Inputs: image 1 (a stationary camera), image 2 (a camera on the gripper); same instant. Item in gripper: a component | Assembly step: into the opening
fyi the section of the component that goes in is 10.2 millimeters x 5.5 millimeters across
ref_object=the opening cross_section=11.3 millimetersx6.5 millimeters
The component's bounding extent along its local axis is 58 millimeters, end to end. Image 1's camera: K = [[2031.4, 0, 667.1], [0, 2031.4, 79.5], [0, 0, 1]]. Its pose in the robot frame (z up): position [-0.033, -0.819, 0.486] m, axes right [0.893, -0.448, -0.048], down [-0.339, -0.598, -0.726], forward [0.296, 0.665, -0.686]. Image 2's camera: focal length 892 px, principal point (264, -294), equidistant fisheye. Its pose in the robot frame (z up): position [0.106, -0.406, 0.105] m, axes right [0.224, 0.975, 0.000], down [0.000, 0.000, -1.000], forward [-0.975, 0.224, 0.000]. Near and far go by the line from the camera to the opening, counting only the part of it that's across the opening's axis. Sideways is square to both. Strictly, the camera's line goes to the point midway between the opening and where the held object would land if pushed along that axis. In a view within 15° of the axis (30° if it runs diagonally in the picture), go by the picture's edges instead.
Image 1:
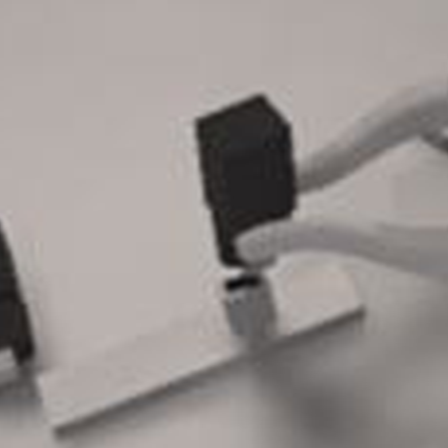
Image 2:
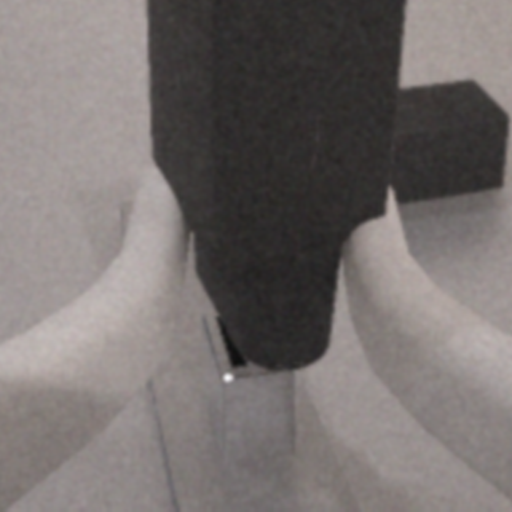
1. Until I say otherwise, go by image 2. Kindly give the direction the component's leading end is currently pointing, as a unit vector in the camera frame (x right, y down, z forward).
[-0.02, 0.99, 0.11]
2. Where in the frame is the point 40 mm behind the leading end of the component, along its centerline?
(265, 80)
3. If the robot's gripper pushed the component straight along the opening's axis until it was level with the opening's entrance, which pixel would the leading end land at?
(258, 366)
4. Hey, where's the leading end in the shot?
(258, 343)
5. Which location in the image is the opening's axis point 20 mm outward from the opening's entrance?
(246, 218)
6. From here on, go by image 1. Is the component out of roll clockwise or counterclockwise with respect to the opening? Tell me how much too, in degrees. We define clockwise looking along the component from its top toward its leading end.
counterclockwise, 10°
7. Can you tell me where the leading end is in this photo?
(257, 265)
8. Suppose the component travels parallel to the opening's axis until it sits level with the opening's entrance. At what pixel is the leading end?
(260, 274)
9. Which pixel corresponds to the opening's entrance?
(242, 281)
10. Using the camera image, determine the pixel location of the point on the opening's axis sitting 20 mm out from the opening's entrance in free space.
(229, 237)
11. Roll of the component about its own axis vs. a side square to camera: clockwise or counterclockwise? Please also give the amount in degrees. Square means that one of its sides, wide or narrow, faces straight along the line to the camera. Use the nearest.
Can't tell exactly from this view: somewhere between 0° and 37° counterclockwise. I'd look again from closer, or from another side.
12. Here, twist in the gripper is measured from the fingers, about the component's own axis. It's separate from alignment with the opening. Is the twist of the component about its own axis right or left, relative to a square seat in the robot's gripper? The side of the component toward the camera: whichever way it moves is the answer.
right
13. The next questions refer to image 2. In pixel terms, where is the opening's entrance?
(247, 338)
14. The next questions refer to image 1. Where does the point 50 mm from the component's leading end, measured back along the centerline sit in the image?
(245, 144)
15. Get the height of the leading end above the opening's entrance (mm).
4.0 mm
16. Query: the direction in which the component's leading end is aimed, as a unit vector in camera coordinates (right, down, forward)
[-0.06, 0.76, 0.65]
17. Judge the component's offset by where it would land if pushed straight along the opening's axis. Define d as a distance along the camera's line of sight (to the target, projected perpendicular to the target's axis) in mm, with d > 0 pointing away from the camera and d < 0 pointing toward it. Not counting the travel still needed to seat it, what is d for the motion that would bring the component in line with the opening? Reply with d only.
-0.8
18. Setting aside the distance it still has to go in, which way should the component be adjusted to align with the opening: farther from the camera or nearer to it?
Nearer
